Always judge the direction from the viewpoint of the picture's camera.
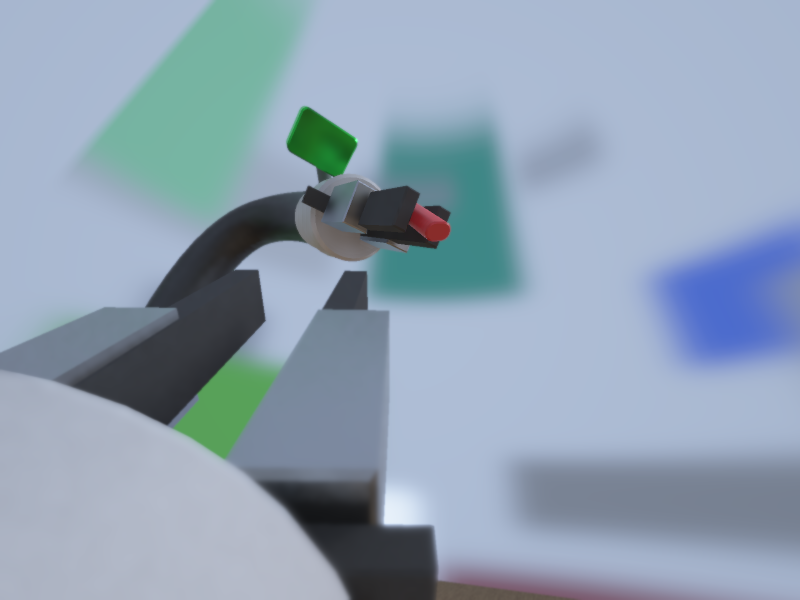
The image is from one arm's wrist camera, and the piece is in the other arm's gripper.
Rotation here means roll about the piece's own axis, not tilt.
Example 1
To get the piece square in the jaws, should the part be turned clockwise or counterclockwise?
clockwise
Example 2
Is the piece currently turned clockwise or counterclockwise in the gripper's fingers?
counterclockwise
